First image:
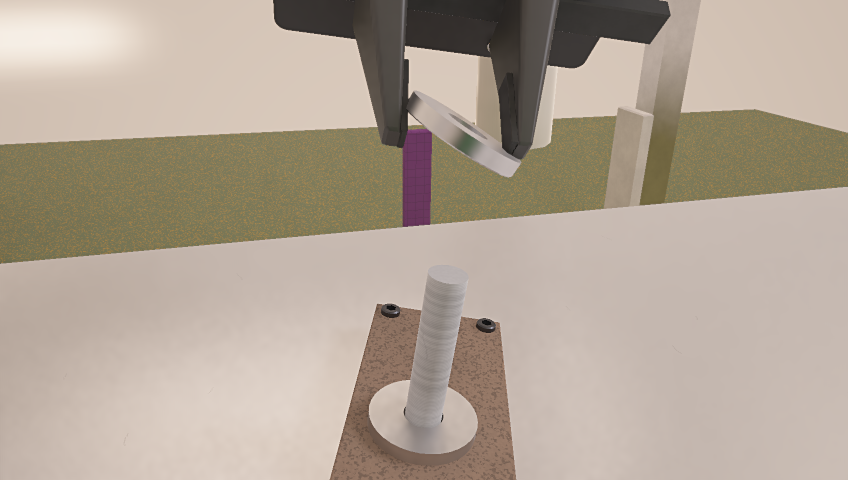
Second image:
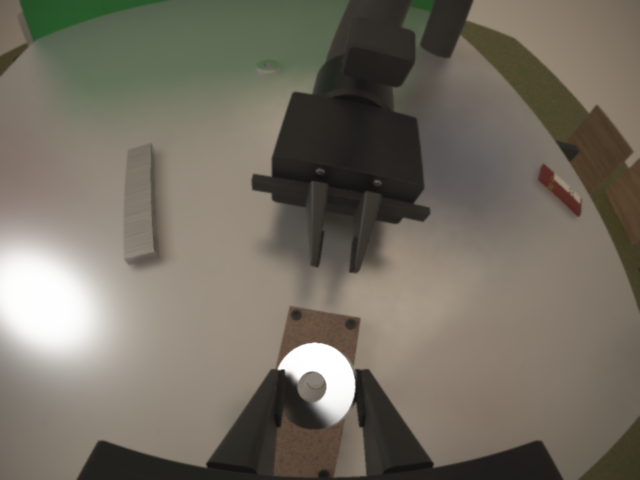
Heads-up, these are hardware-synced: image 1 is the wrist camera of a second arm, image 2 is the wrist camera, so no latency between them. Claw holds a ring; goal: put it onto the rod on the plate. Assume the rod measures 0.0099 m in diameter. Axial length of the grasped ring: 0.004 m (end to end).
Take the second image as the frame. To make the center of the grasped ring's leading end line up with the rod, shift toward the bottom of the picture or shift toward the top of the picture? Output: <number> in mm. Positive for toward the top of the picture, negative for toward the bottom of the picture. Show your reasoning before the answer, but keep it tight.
Leading end at (317, 386), rod at (314, 373)
Gap along the axis ≈ 30.6 mm
Pushed straight on, it lands at (317, 389)
Its miss has a component of 15.9 px toward the bottom of the picture
Scale that way ≈ 2.21 px/mm
Offset = 15.9 / 2.21 = 7.2 mm
Final answer: 7.2

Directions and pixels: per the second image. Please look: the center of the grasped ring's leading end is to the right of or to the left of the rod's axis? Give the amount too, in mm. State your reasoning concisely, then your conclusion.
Leading end at (317, 386), rod at (314, 373)
Gap along the axis ≈ 30.6 mm
Pushed straight on, it lands at (317, 389)
Its miss has a component of 3.4 px to the right
Scale that way ≈ 2.3 px/mm
Offset = 3.4 / 2.3 = 1.5 mm
Final answer: 1.5 mm right

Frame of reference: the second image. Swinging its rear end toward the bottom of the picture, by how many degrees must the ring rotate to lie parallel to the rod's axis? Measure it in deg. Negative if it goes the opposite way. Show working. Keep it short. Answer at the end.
Leading end at (317, 386)
10 mm back along its center line: (303, 385)
If it were straight, that would be at (317, 385)
The difference has a component of 0.5 px toward the bottom of the picture
At about 3.13 px/mm, that's 0.5 / 3.13 = 0.2 mm
Its rear end leans asin(0.2 / 10) = 1° that way, so its leading end points toward the top of the picture
Final answer: -1

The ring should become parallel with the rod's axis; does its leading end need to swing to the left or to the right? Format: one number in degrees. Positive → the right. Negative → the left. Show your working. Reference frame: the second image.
Leading end at (317, 386)
10 mm back along its center line: (303, 385)
If it were straight, that would be at (317, 385)
The difference has a component of 13.7 px to the left
At about 3.26 px/mm, that's 13.7 / 3.26 = 4.2 mm
Its rear end leans asin(4.2 / 10) = 25° that way, so its leading end points to the right
Final answer: -25
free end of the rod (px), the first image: (448, 274)
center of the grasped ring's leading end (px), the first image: (458, 141)
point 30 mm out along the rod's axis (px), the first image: (469, 153)
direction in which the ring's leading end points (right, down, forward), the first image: [-0.54, 0.80, 0.28]
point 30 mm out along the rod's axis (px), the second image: (313, 366)
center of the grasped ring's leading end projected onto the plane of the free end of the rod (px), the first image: (438, 260)

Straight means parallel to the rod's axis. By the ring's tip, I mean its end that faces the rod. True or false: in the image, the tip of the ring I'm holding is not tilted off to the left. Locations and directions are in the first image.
False

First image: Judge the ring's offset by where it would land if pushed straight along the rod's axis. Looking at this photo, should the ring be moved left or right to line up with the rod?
It should be moved right.

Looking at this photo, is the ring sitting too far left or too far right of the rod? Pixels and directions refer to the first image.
It's sitting too far left.
